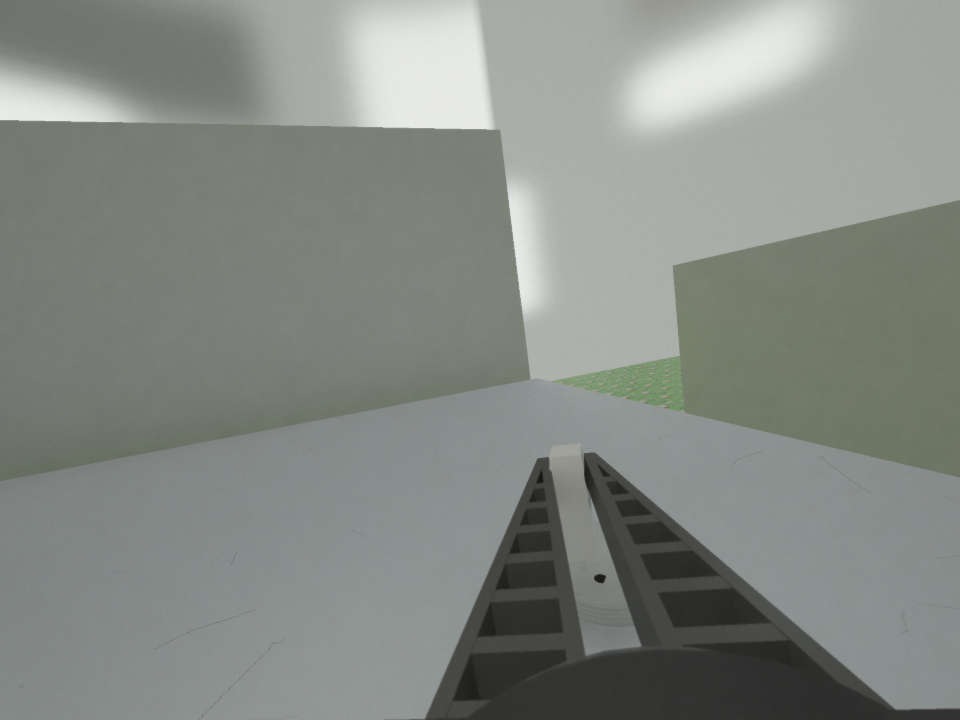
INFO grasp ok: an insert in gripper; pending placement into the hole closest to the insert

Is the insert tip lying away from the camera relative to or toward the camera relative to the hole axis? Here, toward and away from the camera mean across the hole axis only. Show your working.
Leading end at x=584, y=567, hole at x=600, y=578
Gap along the axis ≈ 6.3 mm
Pushed straight in, it lands at x=586, y=583
Its miss has a component of 5.4 px toward the camera
Scale that way ≈ 1.93 px/mm
Offset = 5.4 / 1.93 = 2.8 mm
Final answer: toward
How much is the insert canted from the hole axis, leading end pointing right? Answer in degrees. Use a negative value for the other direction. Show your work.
Leading end at x=584, y=567
30 mm back along its center line: x=571, y=487
If it were straight, that would be at x=575, y=488
The difference has a component of 4.2 px left
At about 2.91 px/mm, that's 4.2 / 2.91 = 1.4 mm
Its top leans asin(1.4 / 30) = 3° that way, so its leading end points right
Final answer: +3
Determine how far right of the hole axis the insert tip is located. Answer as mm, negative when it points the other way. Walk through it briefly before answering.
Leading end at x=584, y=567, hole at x=600, y=578
Gap along the axis ≈ 6.3 mm
Pushed straight in, it lands at x=586, y=583
Its miss has a component of 14.7 px left
Scale that way ≈ 2.85 px/mm
Offset = 14.7 / 2.85 = 5.2 mm
Final answer: -5.2
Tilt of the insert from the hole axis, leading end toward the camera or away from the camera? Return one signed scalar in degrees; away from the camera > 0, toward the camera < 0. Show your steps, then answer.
Leading end at x=584, y=567
30 mm back along its center line: x=571, y=487
If it were straight, that would be at x=575, y=488
The difference has a component of 0.7 px away from the camera
At about 1.3 px/mm, that's 0.7 / 1.3 = 0.5 mm
Its top leans asin(0.5 / 30) = 1° that way, so its leading end points toward the camera
Final answer: -1
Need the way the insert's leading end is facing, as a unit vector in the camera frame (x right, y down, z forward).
[0.18, 0.98, 0.08]
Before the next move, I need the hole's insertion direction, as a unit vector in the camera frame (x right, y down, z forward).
[0.13, 0.99, 0.10]
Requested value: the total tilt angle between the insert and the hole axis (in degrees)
3 deg
